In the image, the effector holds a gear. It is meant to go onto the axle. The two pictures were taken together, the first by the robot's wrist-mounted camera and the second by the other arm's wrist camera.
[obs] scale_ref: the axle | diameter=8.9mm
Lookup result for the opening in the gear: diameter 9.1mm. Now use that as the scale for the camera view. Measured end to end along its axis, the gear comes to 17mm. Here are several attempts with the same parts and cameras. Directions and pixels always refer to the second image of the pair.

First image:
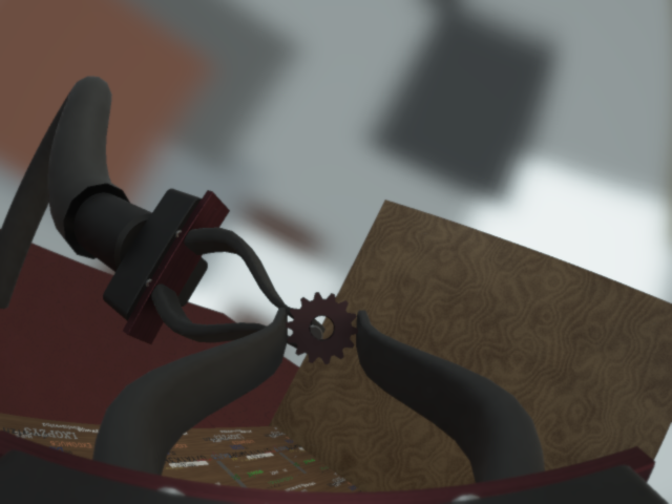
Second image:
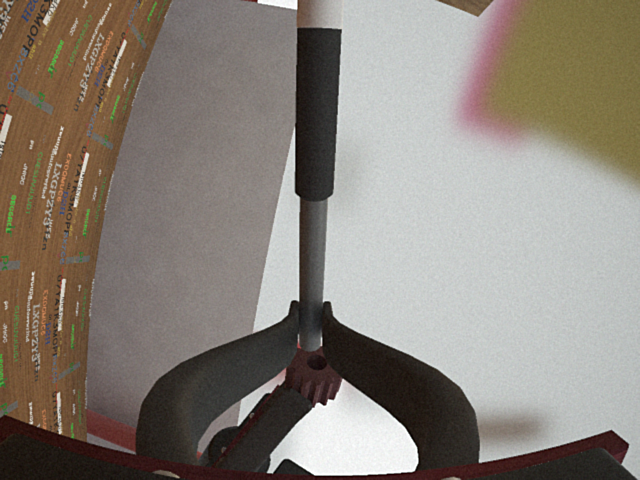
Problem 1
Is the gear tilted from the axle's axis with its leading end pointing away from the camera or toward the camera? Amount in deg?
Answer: Away, 1 deg
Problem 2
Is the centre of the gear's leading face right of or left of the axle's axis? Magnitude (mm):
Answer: Right, 3.2 mm
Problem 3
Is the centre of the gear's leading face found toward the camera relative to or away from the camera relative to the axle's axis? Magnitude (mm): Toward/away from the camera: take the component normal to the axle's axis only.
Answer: Away, 1.5 mm

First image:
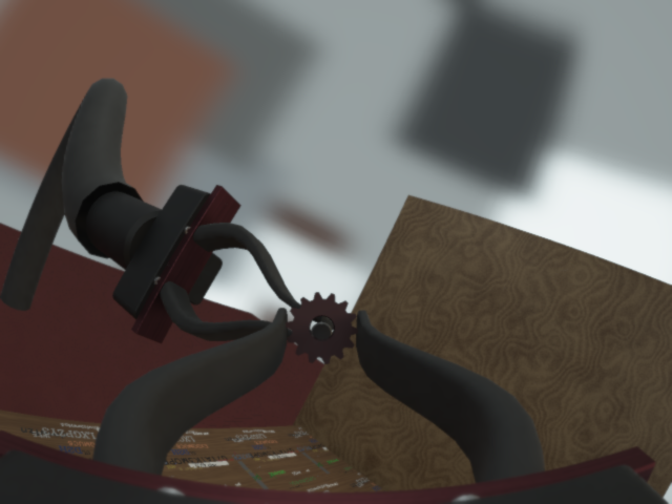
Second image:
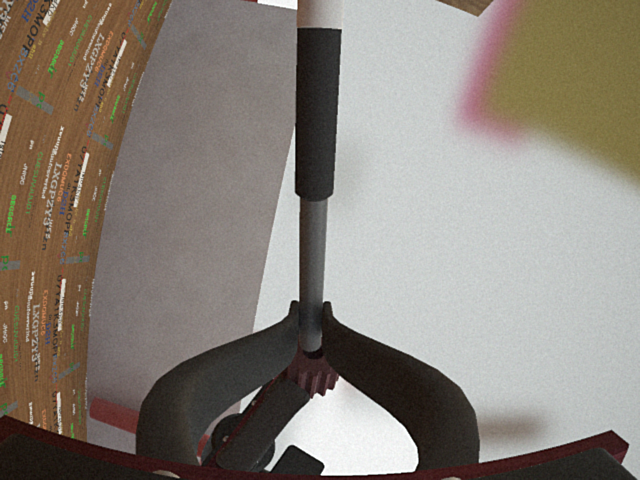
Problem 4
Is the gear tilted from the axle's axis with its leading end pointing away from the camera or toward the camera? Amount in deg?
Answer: Toward, 2 deg
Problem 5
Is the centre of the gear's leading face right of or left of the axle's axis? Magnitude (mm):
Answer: Right, 1.7 mm
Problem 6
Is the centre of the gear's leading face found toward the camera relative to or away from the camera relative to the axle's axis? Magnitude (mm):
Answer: Toward, 0.7 mm

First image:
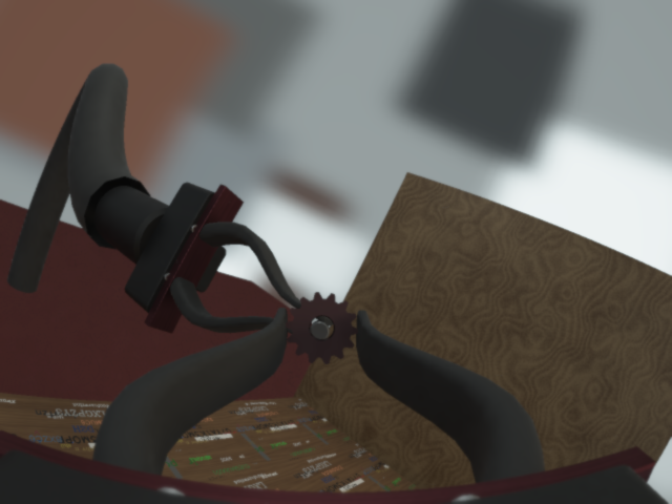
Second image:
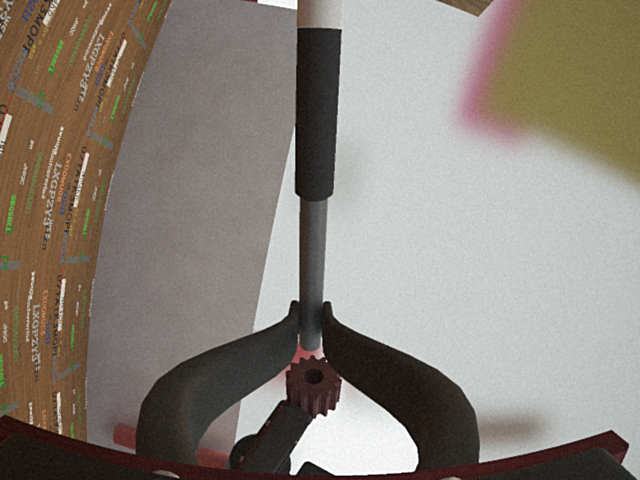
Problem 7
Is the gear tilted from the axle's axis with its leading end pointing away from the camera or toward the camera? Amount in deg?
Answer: 0 deg
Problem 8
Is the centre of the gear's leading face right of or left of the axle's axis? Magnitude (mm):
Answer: Right, 2.1 mm
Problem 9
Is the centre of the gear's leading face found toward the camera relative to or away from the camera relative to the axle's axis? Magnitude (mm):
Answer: Away, 0.2 mm

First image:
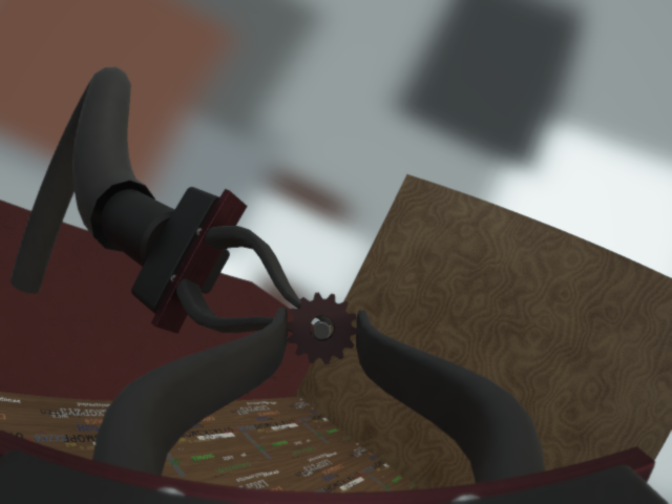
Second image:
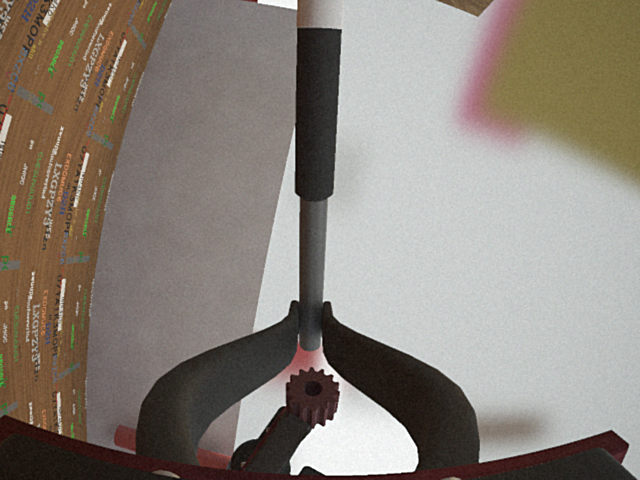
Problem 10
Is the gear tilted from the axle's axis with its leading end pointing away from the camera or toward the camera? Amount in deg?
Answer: 0 deg
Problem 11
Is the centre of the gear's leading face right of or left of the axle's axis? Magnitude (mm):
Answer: Right, 1.8 mm
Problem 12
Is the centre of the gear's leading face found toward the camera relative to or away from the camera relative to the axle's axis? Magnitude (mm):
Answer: Toward, 0.7 mm

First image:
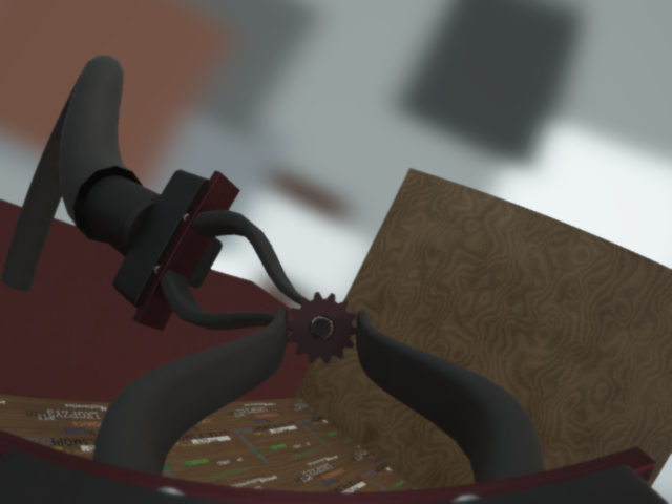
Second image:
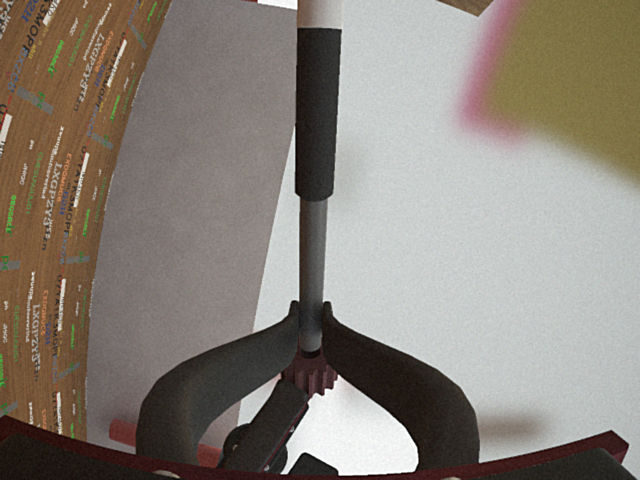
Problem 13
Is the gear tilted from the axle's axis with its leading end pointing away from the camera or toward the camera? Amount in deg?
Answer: 0 deg
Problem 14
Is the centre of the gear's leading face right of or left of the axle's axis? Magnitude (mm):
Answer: 0.0 mm
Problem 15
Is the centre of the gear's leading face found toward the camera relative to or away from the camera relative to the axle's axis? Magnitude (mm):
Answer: 0.0 mm

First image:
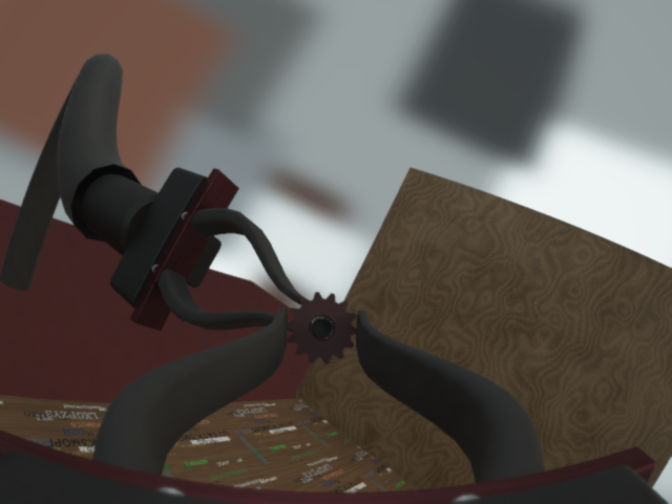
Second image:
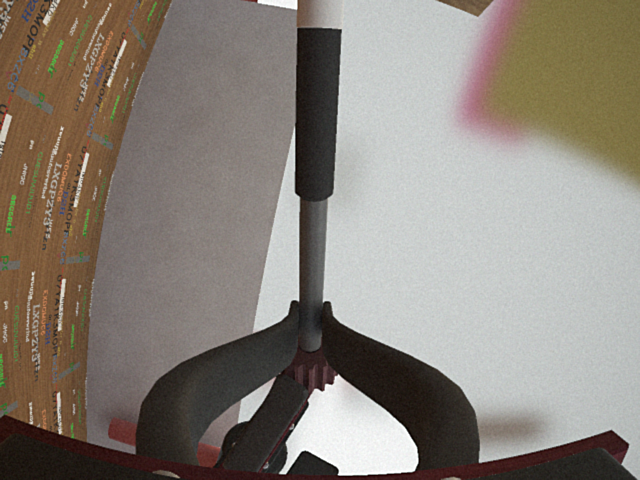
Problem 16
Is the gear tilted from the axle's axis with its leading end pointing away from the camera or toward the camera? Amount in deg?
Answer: 0 deg
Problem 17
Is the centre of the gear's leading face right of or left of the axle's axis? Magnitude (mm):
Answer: Left, 0.1 mm
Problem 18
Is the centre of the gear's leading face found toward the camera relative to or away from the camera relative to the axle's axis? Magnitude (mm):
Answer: 0.0 mm
